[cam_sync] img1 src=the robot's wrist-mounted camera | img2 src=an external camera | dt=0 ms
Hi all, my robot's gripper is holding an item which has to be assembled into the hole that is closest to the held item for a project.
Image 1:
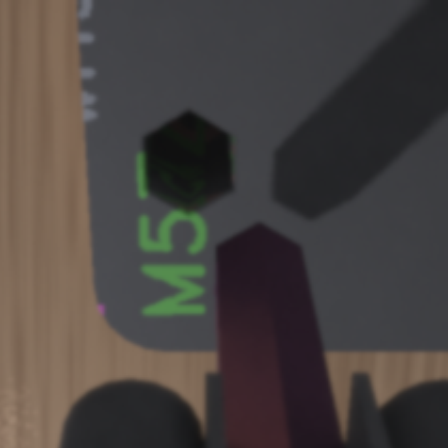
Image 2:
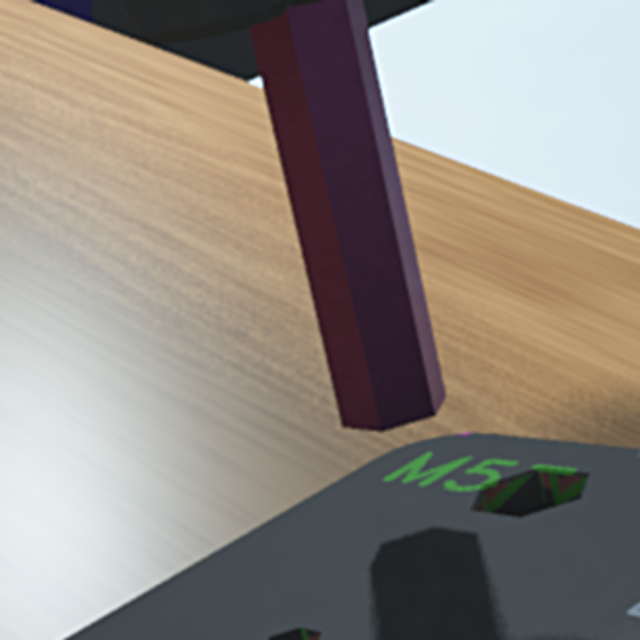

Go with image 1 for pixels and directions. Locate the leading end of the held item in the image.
x=257, y=269
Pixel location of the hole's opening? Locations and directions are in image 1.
x=189, y=163
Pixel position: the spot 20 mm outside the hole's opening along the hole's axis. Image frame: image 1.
x=189, y=210
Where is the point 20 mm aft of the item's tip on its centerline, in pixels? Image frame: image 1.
x=264, y=329
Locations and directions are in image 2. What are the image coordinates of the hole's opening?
x=530, y=491
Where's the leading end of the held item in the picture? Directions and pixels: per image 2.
x=394, y=412
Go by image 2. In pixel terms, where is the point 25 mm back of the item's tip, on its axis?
x=352, y=224
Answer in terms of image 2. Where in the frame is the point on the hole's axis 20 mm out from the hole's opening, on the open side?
x=499, y=345
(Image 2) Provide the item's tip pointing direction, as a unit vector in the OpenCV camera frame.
[0.27, 0.91, 0.31]
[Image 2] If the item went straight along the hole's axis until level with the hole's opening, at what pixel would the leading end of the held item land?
x=417, y=513
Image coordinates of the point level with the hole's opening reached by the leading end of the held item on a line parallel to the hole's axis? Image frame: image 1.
x=252, y=233
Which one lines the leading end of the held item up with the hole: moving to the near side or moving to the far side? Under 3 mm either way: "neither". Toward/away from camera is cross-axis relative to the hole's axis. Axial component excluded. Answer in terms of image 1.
near side
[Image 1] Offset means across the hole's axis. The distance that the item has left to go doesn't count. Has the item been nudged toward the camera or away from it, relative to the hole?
Away from it
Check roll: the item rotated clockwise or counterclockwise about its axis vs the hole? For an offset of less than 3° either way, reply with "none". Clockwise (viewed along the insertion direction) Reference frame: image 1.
none
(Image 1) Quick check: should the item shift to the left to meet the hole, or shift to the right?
It should shift to the left.
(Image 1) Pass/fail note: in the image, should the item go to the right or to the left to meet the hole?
To the left
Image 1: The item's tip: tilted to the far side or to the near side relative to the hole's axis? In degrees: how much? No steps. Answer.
far side, 0.3°
